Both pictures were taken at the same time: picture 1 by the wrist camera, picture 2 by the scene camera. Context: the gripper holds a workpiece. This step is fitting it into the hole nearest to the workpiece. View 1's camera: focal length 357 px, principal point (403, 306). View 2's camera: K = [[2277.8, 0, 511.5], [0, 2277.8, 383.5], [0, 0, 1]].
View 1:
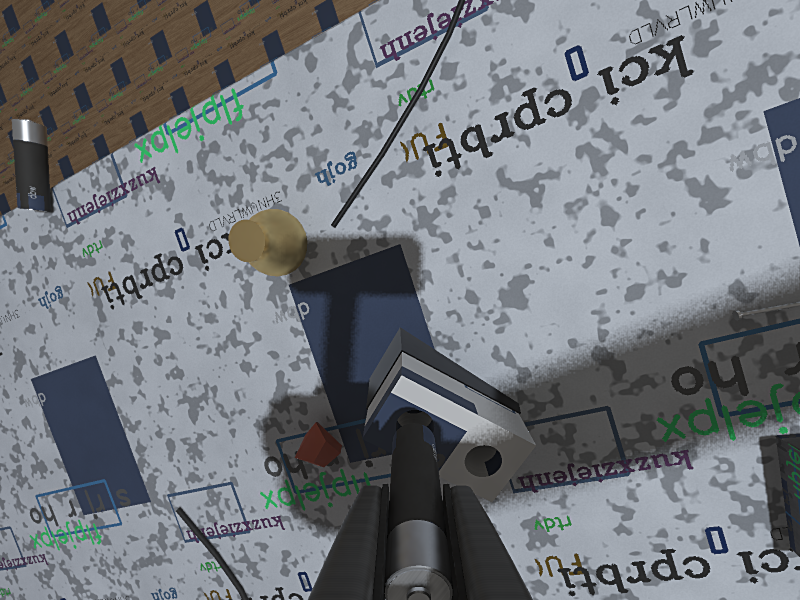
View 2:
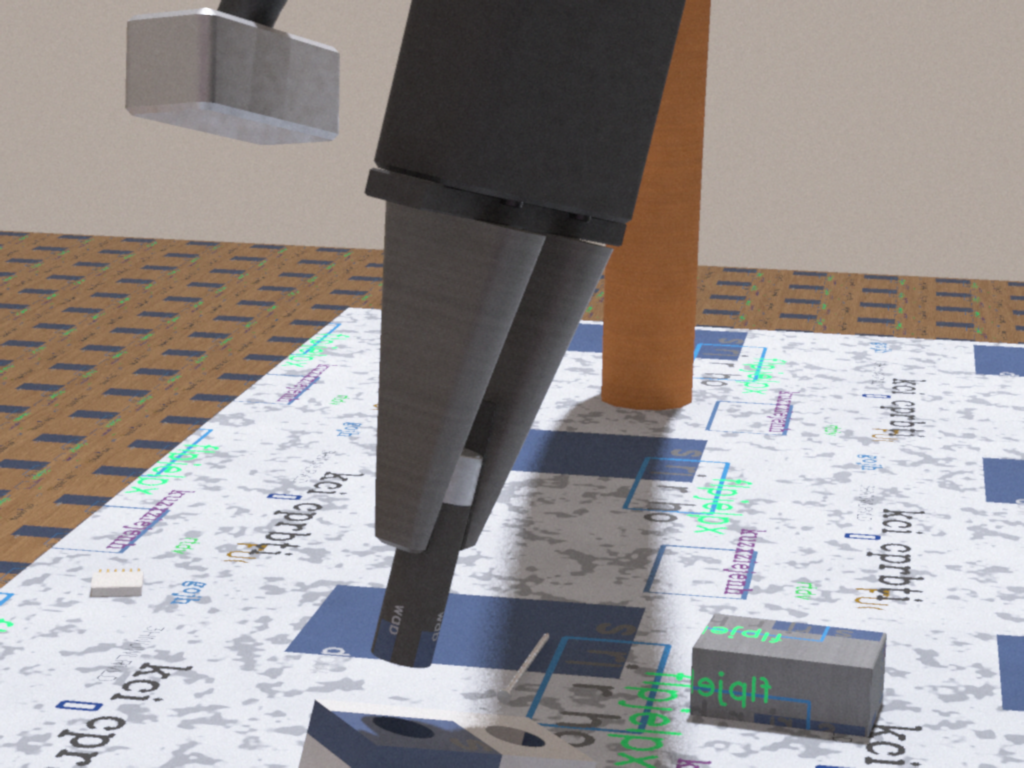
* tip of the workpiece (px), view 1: (413, 440)
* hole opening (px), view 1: (414, 426)
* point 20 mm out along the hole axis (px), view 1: (416, 462)
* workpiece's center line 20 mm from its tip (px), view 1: (415, 484)
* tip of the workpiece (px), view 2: (400, 659)
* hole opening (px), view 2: (403, 727)
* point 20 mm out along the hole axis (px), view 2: (424, 643)
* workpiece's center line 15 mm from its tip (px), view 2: (416, 596)
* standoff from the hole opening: 14.8 mm
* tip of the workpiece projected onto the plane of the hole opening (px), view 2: (385, 721)
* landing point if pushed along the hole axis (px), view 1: (413, 416)

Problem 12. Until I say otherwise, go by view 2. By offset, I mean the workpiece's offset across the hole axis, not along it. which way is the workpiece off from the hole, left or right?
left

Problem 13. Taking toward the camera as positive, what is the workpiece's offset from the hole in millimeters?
-1.5 mm

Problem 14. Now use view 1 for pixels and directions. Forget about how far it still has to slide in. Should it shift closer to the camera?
No

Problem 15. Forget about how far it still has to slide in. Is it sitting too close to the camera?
Yes
